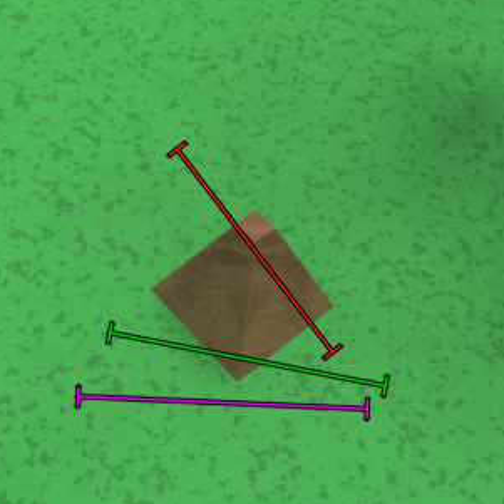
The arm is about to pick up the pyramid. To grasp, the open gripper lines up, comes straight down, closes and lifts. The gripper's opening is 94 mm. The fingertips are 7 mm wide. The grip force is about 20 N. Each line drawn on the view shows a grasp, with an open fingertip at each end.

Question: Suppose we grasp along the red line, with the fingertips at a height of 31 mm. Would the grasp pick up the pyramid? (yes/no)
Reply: yes
